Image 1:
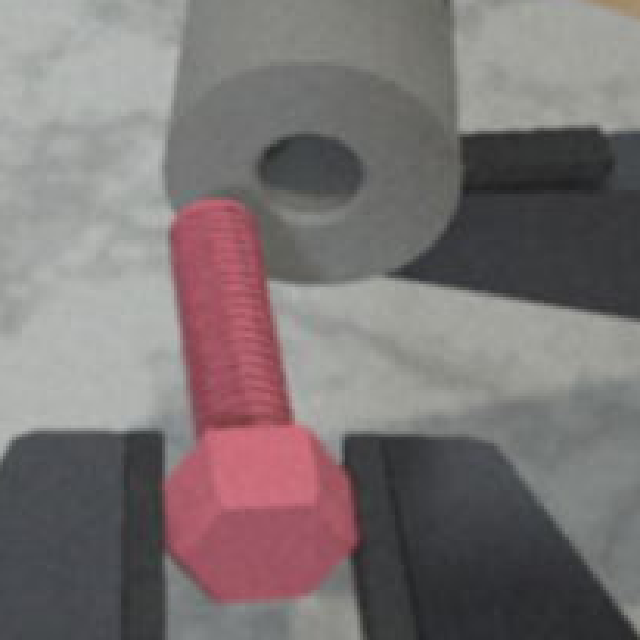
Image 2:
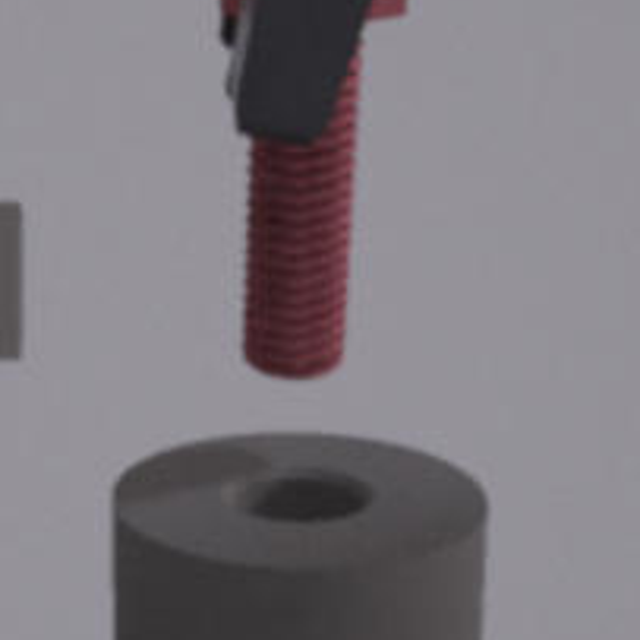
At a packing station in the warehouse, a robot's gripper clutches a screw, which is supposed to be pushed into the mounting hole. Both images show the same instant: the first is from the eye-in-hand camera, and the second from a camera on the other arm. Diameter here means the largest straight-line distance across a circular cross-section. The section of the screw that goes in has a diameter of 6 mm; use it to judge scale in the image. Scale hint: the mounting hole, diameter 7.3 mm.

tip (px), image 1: (210, 230)
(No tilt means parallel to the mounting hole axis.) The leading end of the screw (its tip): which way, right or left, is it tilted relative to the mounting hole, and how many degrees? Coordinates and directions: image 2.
Left, 2°
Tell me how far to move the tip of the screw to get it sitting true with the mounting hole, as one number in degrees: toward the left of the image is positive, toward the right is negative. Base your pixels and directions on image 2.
-2°
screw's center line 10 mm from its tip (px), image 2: (300, 193)
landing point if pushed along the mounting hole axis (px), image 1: (217, 172)
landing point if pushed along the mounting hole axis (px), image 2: (291, 453)
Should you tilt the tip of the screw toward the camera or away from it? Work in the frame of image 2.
toward
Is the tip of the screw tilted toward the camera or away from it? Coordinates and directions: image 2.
away
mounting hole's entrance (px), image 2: (298, 493)
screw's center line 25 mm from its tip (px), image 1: (263, 545)
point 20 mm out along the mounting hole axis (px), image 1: (297, 406)
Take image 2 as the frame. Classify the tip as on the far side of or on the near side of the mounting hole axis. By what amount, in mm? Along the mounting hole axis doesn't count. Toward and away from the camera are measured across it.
far side, 6.3 mm
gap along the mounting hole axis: 5.8 mm
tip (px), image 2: (292, 357)
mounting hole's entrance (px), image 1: (309, 179)
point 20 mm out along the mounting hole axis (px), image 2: (304, 125)
